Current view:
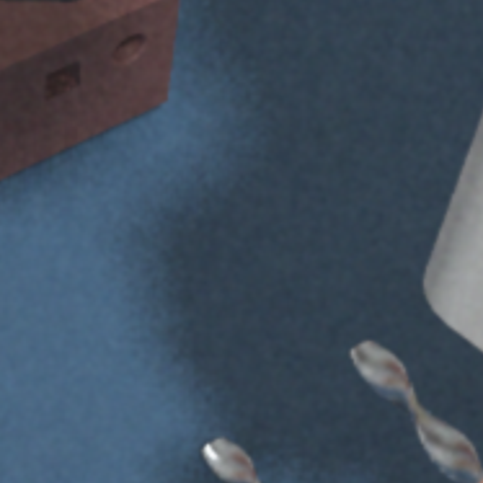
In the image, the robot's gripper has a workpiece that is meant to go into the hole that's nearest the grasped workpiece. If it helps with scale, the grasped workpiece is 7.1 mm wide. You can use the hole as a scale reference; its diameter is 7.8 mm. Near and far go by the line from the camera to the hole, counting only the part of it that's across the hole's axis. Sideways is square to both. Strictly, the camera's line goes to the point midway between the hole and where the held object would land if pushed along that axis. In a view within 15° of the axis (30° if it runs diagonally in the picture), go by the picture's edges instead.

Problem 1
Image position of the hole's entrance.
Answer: (129,50)

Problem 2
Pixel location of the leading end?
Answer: (362,347)

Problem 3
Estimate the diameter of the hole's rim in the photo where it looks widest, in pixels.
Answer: 36

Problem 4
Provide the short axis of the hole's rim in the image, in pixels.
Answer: 19

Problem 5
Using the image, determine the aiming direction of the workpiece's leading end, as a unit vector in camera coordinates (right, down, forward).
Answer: [-0.52, -0.66, 0.54]

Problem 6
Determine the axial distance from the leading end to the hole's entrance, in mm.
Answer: 79.6

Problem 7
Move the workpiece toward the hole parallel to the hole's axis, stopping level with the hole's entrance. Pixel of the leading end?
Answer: (123,58)

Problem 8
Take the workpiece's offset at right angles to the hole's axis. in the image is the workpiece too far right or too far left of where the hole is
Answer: too far left

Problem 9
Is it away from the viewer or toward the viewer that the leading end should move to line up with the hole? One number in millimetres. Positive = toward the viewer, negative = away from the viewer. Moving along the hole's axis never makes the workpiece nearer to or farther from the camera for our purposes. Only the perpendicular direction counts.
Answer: 1.3
